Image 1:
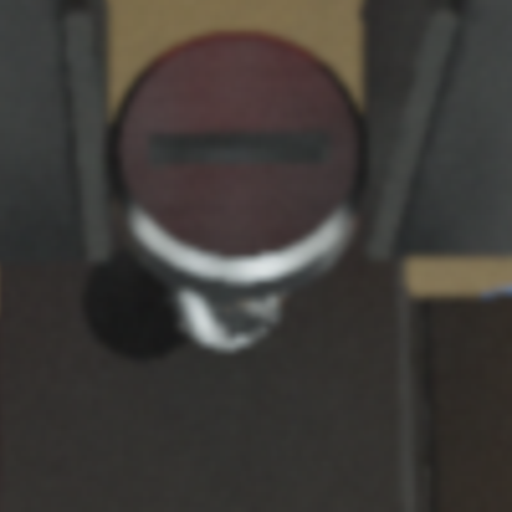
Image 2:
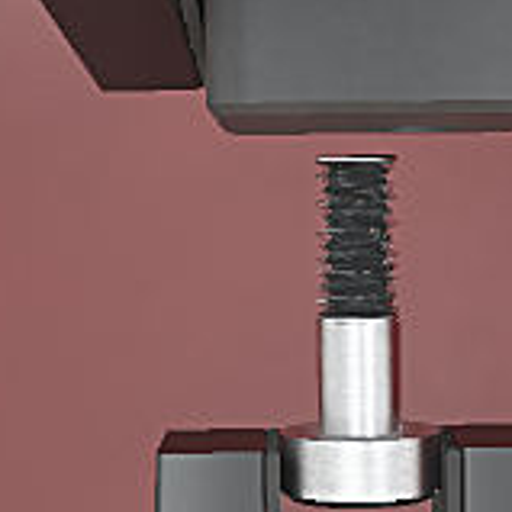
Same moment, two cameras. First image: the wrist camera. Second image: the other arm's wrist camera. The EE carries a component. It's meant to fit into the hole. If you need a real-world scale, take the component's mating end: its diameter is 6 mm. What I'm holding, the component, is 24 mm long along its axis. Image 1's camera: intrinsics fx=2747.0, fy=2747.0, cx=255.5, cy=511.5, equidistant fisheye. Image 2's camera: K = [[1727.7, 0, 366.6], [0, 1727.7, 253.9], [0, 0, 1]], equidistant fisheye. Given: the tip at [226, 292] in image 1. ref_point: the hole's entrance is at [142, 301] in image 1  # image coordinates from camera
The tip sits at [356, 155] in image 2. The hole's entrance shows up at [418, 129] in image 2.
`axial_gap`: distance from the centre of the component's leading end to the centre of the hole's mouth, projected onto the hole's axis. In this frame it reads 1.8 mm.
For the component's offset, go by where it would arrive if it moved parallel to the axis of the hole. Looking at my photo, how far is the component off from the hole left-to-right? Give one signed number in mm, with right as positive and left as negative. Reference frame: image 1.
+4.3 mm
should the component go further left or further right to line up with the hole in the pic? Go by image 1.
further left
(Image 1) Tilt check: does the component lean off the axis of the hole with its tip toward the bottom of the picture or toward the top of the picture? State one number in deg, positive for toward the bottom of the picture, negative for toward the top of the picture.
1
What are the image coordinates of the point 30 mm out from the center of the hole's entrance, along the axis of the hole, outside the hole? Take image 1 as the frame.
[139, 124]
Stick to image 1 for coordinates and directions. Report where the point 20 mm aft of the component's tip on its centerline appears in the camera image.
[236, 175]
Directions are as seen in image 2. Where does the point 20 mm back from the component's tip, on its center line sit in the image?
[360, 441]
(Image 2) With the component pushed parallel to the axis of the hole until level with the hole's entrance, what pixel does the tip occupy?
[356, 130]
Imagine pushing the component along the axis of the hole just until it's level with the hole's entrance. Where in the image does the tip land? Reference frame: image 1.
[225, 300]
